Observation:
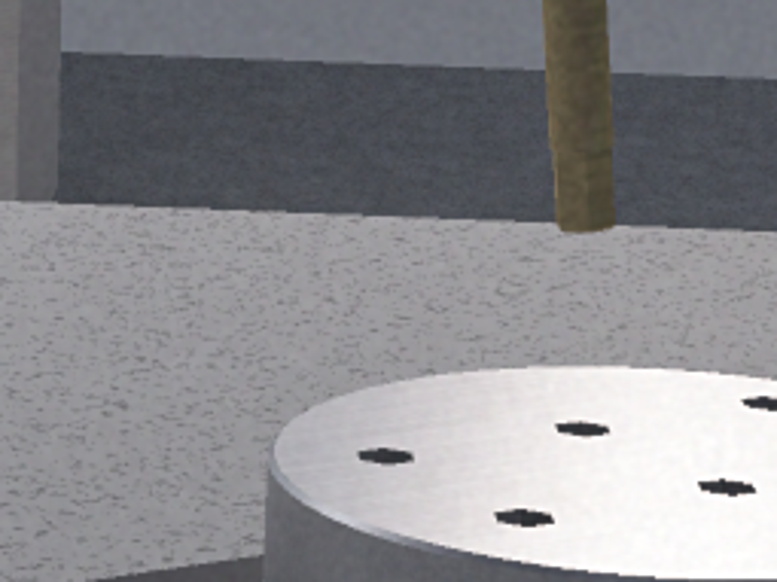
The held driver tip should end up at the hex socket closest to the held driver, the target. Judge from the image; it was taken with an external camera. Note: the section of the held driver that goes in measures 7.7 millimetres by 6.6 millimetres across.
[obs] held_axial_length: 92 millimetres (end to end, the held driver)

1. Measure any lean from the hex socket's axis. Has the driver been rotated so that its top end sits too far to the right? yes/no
no
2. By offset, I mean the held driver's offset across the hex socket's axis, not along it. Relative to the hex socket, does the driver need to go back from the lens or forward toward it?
Back from the lens, 2.4 mm.
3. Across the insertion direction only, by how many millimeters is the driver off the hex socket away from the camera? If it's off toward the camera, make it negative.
-2.4 mm
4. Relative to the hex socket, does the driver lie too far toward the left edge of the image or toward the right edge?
It lies too far toward the right edge.
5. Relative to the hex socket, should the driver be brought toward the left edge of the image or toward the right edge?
It should be brought toward the left edge.
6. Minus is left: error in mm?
5.5 mm
